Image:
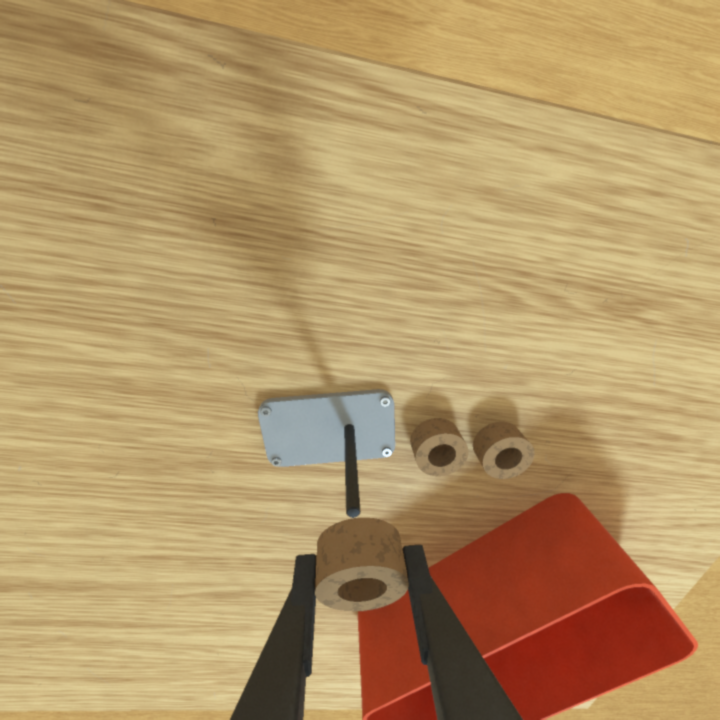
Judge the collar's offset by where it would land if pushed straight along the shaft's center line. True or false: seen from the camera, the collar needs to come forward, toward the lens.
False
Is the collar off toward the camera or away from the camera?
toward the camera
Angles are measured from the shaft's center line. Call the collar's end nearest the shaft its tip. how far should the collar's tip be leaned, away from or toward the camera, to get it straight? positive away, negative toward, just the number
+8°
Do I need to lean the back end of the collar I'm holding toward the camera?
Yes.
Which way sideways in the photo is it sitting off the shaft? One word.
right
